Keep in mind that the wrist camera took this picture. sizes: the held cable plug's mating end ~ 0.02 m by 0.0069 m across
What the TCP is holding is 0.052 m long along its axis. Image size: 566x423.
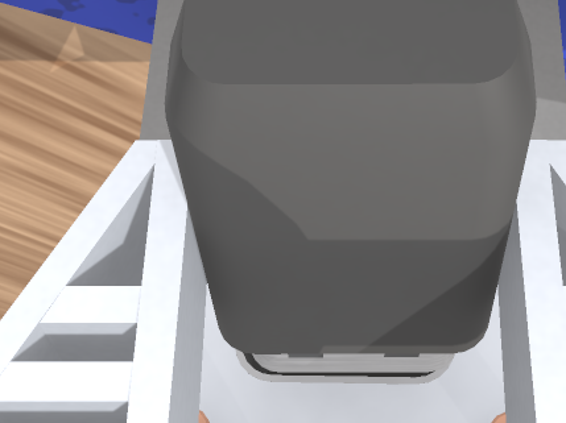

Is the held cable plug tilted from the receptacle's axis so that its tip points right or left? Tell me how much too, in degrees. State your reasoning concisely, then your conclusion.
Tip at [353, 338]
50 mm back along its center line: [349, 34]
If it were straight, that would be at [353, 34]
The difference has a component of 4.0 px left
At about 16.1 px/mm, that's 4.0 / 16.1 = 0.2 mm
Its back end leans asin(0.2 / 50) = 0° that way
Answer: 0°

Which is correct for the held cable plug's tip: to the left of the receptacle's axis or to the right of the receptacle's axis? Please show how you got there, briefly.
Tip at [353, 338], receptacle at [344, 340]
Gap along the axis ≈ 3.4 mm
Pushed straight in, it lands at [353, 351]
Its miss has a component of 8.8 px right
Scale that way ≈ 10.13 px/mm
Offset = 8.8 / 10.13 = 0.9 mm
Answer: Right

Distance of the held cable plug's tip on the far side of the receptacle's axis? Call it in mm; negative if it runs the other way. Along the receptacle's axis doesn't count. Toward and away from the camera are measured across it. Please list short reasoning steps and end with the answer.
Tip at [353, 338], receptacle at [344, 340]
Gap along the axis ≈ 3.4 mm
Pushed straight in, it lands at [353, 351]
Its miss has a component of 10.7 px to the near side
Scale that way ≈ 9.66 px/mm
Offset = 10.7 / 9.66 = 1.1 mm
Answer: -1.1
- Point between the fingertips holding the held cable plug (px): [352, 180]
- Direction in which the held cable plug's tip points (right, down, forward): [0.01, 0.56, 0.83]
